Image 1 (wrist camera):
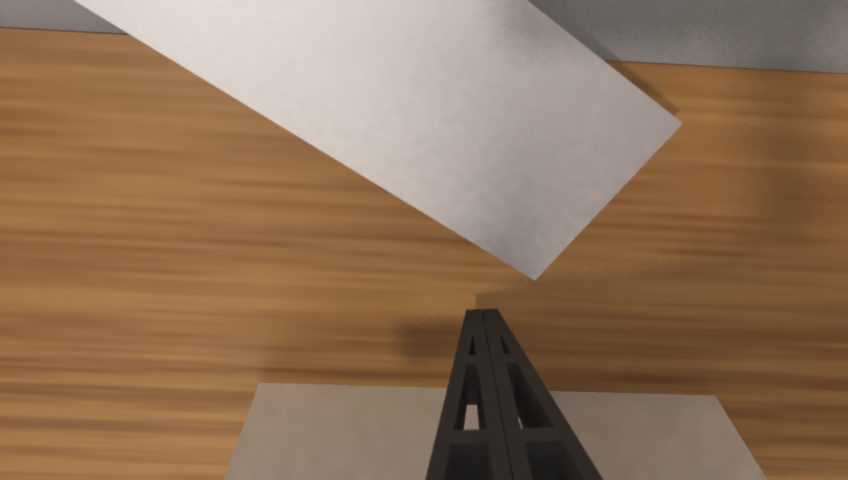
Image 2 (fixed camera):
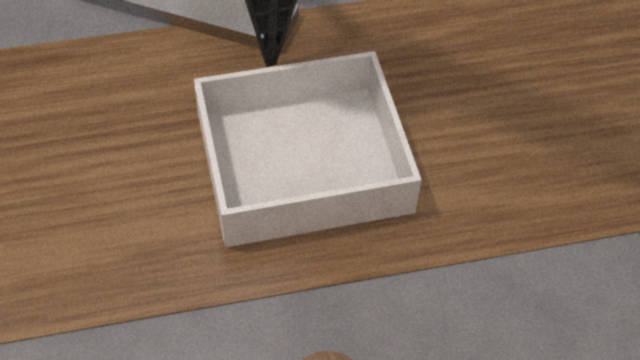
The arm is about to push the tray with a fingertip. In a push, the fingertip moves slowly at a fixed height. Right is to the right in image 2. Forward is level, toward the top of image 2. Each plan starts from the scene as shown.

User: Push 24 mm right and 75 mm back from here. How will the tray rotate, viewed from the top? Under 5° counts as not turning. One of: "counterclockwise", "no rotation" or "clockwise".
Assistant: no rotation

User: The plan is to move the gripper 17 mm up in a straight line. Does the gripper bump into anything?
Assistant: No

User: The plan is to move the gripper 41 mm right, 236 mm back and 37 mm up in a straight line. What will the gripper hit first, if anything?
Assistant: The tray

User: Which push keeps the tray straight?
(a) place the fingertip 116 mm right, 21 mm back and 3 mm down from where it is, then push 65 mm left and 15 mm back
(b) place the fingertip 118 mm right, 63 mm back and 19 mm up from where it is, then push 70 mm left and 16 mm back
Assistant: (b)
